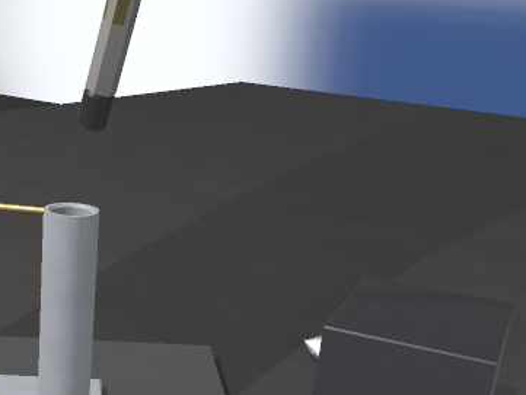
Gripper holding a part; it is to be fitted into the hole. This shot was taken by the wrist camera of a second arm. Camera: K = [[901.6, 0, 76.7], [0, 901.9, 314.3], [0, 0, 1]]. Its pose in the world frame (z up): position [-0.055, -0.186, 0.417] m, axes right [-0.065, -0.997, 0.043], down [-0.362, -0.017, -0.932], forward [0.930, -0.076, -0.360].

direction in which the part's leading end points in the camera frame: [-0.23, 0.81, 0.54]
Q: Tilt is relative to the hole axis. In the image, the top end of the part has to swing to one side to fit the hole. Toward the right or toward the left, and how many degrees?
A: Toward the left, 11°
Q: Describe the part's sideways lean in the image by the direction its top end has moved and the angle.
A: Right, 11°
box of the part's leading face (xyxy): [79, 120, 103, 131]
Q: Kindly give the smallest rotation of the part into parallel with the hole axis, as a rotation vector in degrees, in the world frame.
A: [-10, 13, 0]
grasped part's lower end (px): (91, 125)
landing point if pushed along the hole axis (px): (87, 206)
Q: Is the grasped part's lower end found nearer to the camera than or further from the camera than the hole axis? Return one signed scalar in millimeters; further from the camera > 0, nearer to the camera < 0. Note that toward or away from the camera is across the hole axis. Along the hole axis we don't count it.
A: 5.2
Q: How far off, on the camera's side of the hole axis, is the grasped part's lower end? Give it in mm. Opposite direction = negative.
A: -5.2
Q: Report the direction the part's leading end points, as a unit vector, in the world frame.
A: [0.23, 0.18, -0.96]
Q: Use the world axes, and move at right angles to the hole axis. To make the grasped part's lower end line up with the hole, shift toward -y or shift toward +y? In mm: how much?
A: +y, 5.4 mm
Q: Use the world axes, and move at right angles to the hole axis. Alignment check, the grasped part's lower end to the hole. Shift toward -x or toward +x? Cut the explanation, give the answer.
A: -x
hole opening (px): (71, 209)
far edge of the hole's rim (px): (71, 204)
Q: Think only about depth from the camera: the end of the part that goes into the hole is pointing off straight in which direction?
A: Away from the camera
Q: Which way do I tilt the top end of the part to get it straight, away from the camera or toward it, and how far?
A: Away from the camera, 12 degrees
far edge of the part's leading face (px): (91, 121)
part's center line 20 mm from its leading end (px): (107, 63)
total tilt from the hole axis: 17 degrees
